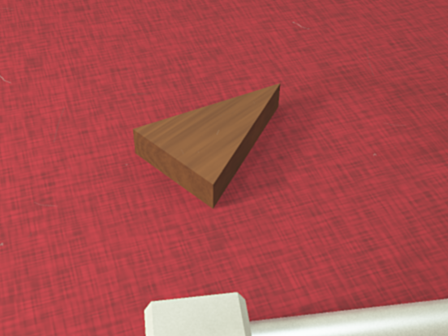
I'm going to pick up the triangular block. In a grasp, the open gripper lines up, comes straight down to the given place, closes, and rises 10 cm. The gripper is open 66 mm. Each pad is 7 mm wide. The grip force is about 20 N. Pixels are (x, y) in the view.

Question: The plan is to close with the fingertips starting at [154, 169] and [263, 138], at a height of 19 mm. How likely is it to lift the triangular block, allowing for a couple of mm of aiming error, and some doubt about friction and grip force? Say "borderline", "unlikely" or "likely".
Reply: borderline
